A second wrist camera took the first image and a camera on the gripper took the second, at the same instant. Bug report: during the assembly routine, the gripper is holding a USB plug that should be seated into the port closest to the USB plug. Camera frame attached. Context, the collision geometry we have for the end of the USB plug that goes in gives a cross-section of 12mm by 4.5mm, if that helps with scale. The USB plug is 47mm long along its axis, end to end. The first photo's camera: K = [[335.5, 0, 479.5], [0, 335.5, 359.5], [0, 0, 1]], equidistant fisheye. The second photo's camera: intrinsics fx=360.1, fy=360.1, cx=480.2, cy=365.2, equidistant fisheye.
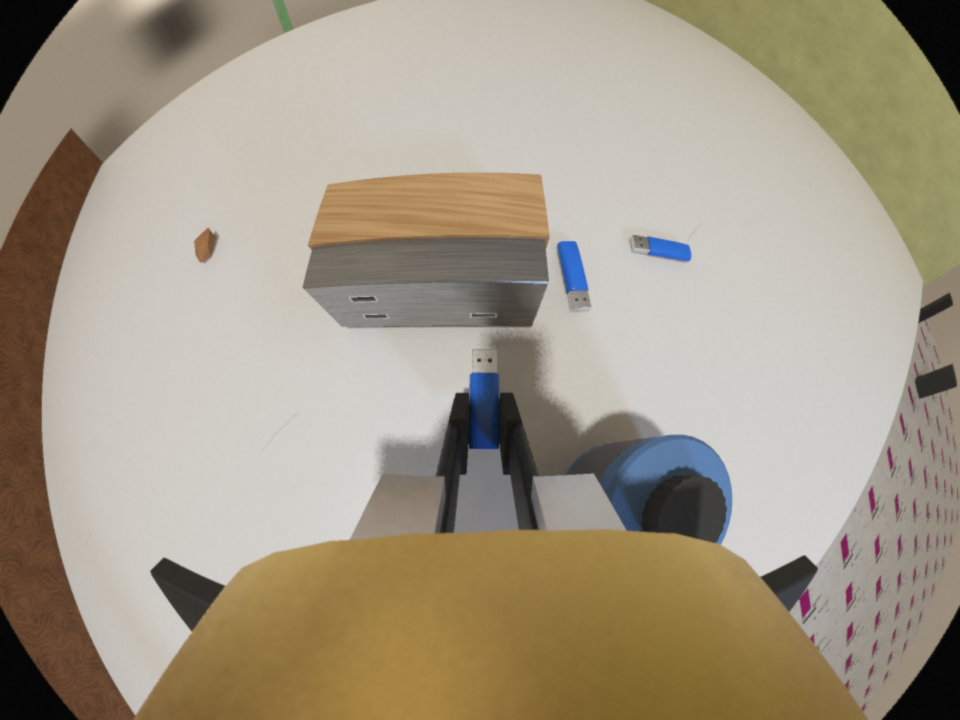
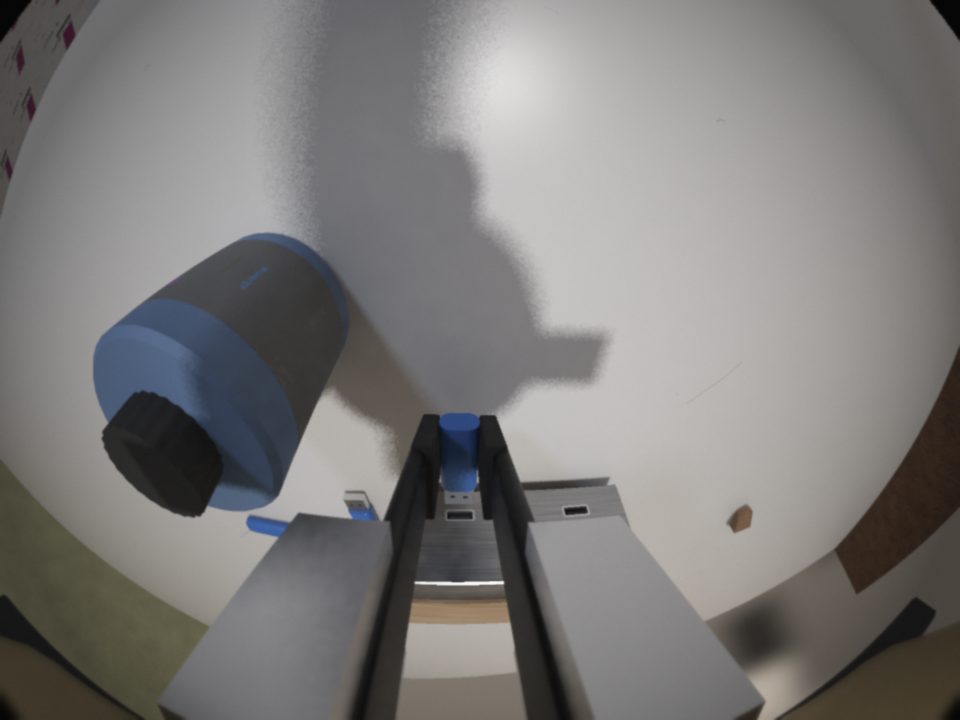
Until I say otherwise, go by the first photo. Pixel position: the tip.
(484,350)
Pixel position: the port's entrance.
(483,315)
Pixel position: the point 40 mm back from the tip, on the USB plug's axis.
(484,433)
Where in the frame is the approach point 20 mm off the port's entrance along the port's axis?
(483,352)
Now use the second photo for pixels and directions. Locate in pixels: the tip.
(459,500)
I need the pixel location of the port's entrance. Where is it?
(460,515)
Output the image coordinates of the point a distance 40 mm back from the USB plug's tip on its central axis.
(459,436)
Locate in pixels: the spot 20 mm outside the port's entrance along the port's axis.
(460,492)
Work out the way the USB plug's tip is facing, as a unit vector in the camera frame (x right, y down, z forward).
[-0.05, 0.82, 0.57]
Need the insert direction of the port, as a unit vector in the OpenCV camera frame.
[-0.05, 0.82, 0.57]
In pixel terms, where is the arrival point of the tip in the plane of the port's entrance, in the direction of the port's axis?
(459,523)
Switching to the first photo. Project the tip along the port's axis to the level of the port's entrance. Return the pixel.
(484,311)
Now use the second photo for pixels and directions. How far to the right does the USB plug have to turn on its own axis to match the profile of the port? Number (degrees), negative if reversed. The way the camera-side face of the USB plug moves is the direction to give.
0
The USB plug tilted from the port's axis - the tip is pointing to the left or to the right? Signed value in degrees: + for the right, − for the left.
0
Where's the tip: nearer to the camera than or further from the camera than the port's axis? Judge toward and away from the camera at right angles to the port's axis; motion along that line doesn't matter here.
Nearer
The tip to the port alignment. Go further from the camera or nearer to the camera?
Further
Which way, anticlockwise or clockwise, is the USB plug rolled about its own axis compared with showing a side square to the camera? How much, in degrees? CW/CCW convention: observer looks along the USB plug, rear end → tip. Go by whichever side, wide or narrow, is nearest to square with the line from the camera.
0°
